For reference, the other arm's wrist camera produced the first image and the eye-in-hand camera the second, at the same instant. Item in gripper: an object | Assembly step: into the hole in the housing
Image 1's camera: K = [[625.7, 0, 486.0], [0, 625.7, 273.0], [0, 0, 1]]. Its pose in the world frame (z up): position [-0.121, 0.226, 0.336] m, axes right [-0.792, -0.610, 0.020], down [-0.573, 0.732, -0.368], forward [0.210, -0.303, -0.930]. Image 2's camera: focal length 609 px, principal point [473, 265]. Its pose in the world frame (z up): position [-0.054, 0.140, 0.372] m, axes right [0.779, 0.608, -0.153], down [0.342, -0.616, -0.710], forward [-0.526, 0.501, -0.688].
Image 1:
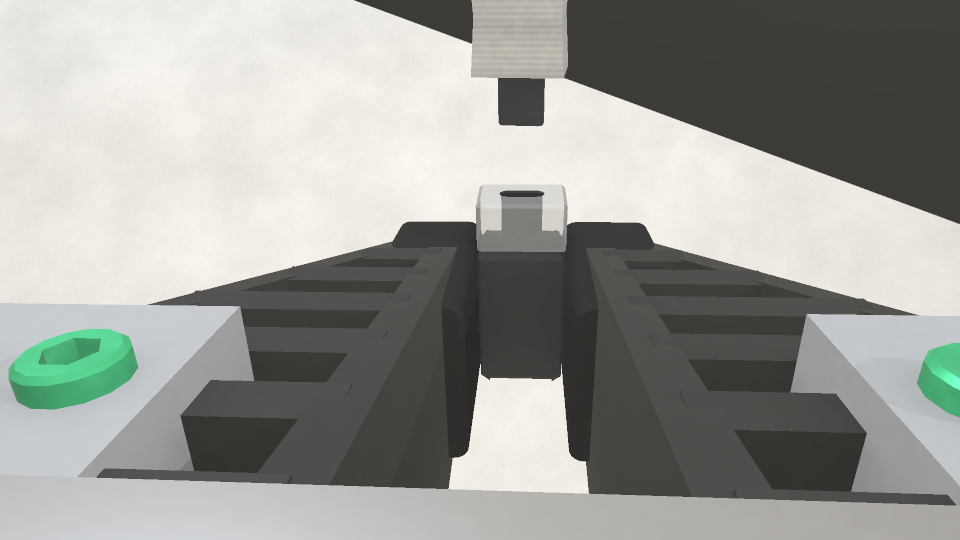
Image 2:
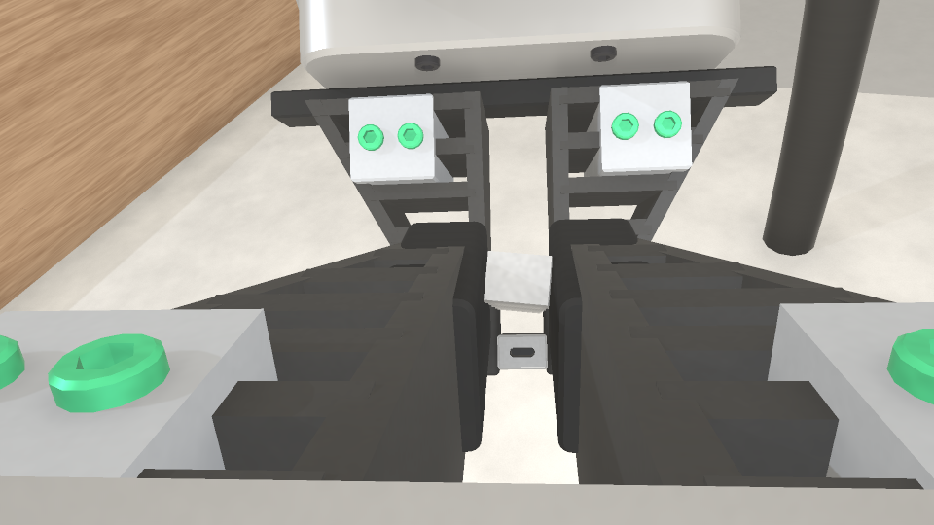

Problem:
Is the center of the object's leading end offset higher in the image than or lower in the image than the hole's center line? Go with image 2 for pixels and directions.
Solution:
Higher

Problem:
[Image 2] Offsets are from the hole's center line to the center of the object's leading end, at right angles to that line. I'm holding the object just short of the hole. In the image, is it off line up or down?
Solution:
up

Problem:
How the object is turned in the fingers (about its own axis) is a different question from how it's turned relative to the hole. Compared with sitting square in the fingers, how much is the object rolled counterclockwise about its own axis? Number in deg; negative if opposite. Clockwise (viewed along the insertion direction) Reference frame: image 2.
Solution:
-5.8

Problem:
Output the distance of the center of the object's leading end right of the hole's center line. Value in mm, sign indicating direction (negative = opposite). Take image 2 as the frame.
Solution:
-0.2

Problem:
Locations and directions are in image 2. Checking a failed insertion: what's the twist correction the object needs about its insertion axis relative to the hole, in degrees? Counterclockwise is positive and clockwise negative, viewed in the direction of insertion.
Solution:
6.5°

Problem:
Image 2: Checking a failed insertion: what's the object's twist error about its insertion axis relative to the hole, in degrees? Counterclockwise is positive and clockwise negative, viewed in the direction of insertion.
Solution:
-6.5°

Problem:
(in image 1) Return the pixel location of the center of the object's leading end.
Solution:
[521, 124]

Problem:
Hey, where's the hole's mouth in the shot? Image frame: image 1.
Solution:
[521, 193]

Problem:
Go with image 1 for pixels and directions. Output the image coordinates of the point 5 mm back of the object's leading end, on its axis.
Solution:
[521, 66]

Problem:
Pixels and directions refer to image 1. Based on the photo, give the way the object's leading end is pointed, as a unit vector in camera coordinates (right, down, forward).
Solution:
[0.02, 0.88, 0.47]

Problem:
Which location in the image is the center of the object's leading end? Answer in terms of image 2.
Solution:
[520, 296]

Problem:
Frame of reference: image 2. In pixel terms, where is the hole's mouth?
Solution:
[522, 352]

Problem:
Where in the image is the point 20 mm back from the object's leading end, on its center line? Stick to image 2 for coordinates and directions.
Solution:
[519, 290]

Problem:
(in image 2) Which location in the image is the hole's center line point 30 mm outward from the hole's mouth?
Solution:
[521, 362]

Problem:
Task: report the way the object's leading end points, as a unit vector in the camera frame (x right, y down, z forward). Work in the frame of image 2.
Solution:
[0.08, 0.09, 0.99]

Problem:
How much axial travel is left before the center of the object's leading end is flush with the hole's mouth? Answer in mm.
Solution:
10.6 mm

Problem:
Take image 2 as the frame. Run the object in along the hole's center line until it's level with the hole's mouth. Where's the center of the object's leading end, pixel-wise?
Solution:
[520, 298]

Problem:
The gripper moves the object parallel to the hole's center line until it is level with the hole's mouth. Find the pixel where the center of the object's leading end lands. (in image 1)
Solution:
[520, 233]

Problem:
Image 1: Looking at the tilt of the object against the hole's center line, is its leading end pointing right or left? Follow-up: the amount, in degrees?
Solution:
0.0°
